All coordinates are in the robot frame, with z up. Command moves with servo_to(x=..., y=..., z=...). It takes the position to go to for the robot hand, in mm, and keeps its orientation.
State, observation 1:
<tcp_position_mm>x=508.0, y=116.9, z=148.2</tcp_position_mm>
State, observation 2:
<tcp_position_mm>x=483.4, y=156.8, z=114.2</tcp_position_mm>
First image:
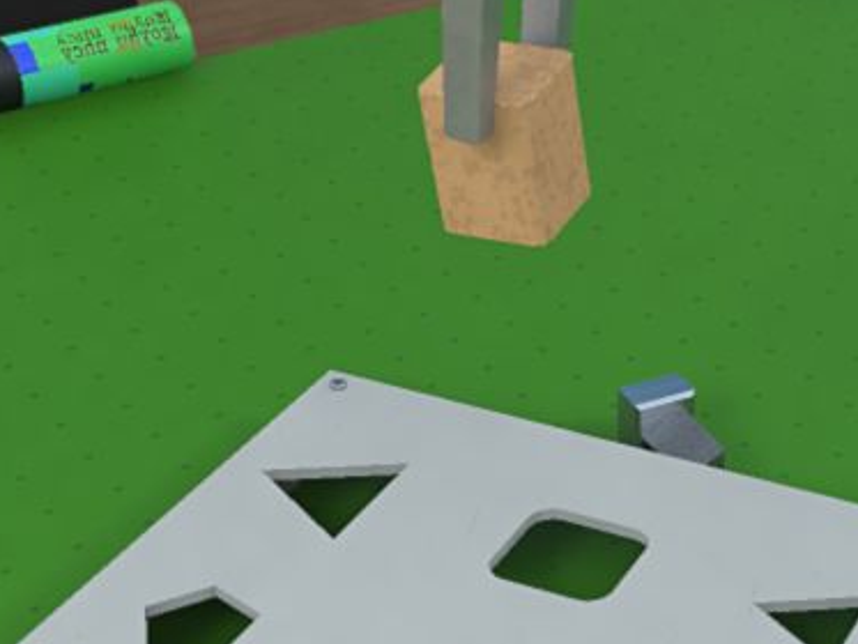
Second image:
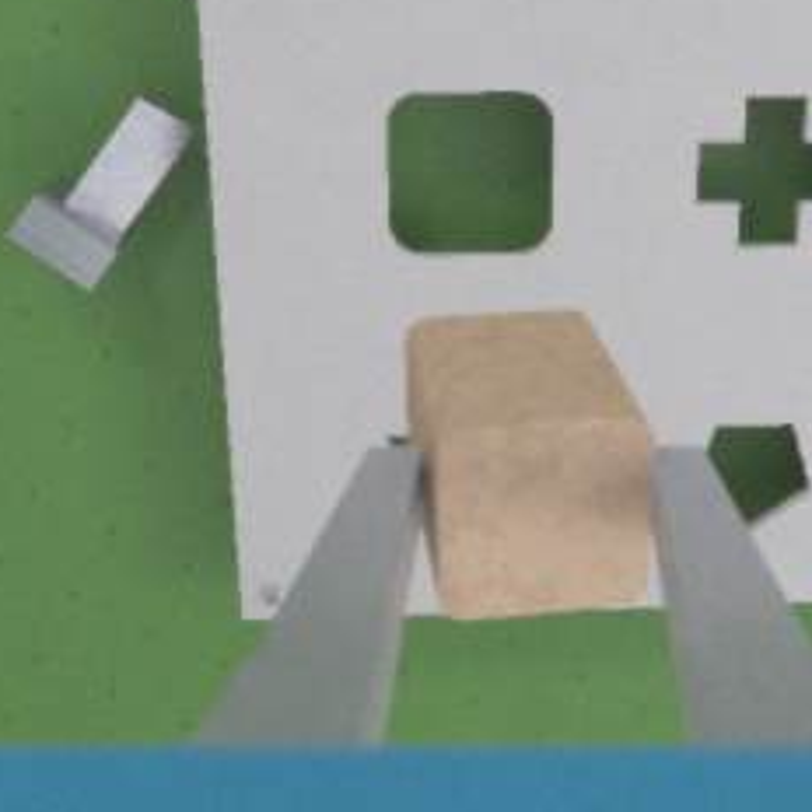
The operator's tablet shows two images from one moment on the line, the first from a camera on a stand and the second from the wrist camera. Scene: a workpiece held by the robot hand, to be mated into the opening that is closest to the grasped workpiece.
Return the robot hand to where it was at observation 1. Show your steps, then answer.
Now at x=483.4, y=156.8, z=114.2
Move by x=24.6, y=-39.9, z=34.0
x: 483.4 + 24.6 = 508.0
y: 156.8 - 39.9 = 116.9
z: 114.2 + 34.0 = 148.2
Answer: servo_to(x=508.0, y=116.9, z=148.2)
